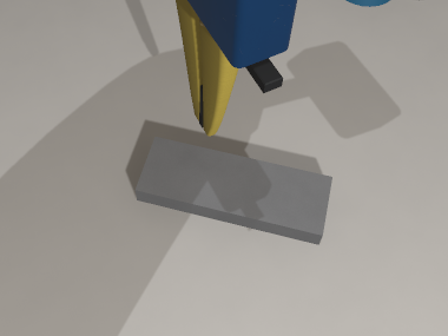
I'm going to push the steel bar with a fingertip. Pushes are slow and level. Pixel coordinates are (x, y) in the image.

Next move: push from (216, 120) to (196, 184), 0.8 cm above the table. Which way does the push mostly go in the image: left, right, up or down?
down

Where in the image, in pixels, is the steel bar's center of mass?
(233, 188)

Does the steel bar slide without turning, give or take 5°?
No
